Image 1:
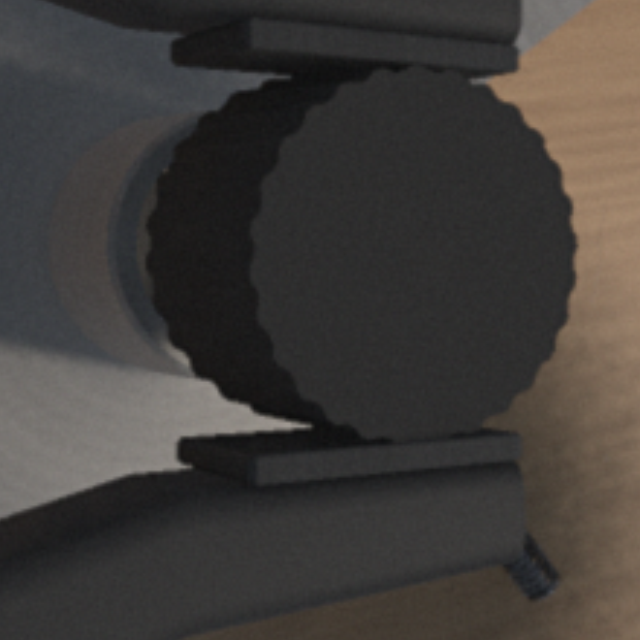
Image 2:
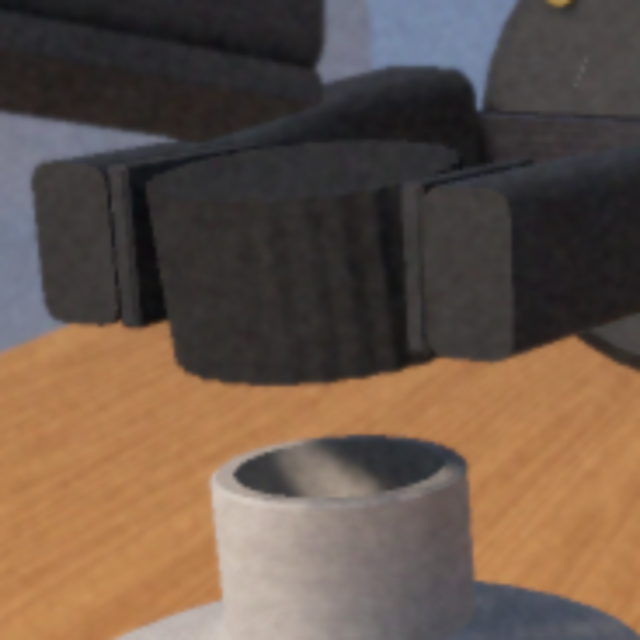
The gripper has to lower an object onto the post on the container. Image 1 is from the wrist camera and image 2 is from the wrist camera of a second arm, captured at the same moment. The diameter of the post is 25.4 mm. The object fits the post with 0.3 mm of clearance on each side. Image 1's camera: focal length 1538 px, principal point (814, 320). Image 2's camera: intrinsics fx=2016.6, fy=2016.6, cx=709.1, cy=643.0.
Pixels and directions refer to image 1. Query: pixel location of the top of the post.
(253, 247)
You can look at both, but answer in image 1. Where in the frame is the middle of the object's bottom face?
(317, 249)
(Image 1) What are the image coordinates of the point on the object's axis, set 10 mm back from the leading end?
(381, 253)
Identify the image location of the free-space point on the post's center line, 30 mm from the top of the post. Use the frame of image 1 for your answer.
(421, 251)
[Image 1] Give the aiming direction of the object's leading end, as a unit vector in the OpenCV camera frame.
[-0.74, -0.07, 0.67]
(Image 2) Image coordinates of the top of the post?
(340, 467)
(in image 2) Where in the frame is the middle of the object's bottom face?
(329, 342)
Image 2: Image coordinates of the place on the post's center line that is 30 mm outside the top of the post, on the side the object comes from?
(314, 160)
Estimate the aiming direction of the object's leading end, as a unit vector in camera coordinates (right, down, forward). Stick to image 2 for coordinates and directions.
[0.06, 0.91, 0.41]
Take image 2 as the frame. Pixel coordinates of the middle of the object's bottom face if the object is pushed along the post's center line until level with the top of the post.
(339, 467)
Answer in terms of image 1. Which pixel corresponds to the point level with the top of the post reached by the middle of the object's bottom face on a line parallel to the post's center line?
(253, 248)
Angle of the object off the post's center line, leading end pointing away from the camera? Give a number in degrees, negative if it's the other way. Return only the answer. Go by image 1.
-4
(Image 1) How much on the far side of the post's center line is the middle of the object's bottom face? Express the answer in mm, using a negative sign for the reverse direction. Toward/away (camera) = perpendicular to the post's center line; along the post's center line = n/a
0
